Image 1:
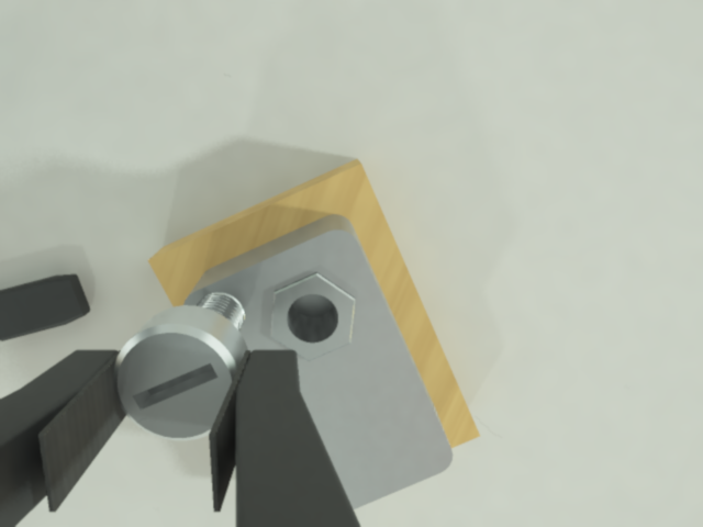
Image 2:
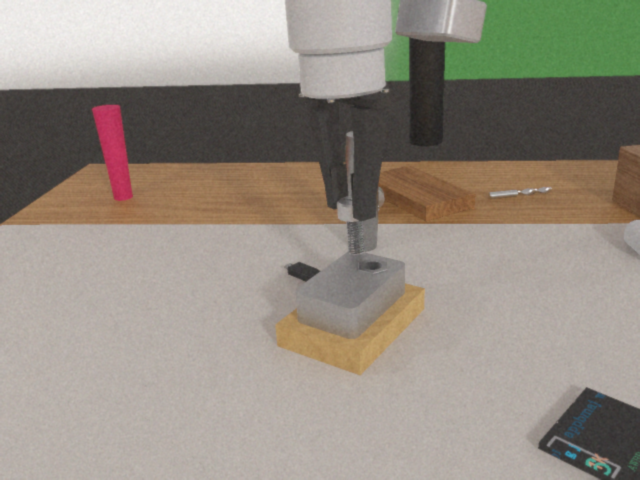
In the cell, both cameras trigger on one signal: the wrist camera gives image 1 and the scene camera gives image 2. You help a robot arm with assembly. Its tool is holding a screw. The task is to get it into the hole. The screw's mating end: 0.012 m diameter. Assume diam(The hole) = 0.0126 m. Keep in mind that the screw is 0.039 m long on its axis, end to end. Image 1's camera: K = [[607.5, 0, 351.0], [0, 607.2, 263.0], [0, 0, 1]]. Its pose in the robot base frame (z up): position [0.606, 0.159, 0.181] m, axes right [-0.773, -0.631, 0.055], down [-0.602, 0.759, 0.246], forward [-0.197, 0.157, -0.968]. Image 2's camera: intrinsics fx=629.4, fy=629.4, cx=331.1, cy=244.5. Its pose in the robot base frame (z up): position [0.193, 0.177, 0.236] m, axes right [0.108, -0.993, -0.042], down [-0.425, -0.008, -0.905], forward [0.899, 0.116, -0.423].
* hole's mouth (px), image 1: (312,318)
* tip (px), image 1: (220,315)
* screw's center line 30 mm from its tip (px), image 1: (187,366)
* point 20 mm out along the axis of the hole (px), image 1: (312,350)
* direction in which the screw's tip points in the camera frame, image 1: [0.00, -0.25, 0.97]
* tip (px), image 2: (356,252)
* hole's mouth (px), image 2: (372,265)
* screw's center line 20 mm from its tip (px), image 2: (354,225)
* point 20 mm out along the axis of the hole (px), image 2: (372,238)
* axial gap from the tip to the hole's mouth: 1.4 mm
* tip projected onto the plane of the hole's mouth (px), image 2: (356,253)
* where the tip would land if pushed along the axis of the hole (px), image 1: (221,313)

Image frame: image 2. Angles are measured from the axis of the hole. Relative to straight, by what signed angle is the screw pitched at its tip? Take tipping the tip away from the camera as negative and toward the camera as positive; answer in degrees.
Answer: +3°

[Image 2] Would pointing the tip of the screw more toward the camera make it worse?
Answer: Yes

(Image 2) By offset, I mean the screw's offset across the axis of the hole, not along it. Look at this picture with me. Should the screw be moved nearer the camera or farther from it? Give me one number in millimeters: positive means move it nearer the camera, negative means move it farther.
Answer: +19.0 mm

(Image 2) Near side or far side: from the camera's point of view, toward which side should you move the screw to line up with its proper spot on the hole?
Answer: Near side

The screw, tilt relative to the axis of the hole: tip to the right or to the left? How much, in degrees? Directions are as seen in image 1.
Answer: right, 3°

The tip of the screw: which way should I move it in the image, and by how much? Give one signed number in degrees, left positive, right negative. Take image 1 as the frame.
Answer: 3°
